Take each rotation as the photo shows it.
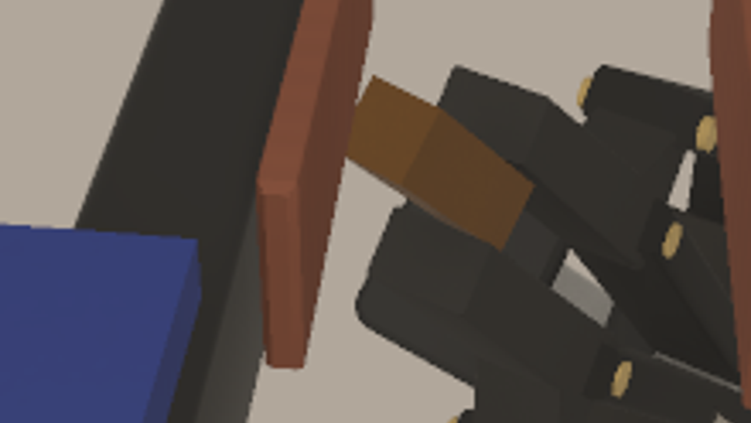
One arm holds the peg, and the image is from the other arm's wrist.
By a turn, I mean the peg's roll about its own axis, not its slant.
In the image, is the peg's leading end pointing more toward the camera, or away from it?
Toward

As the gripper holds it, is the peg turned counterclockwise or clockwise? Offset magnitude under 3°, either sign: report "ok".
Clockwise
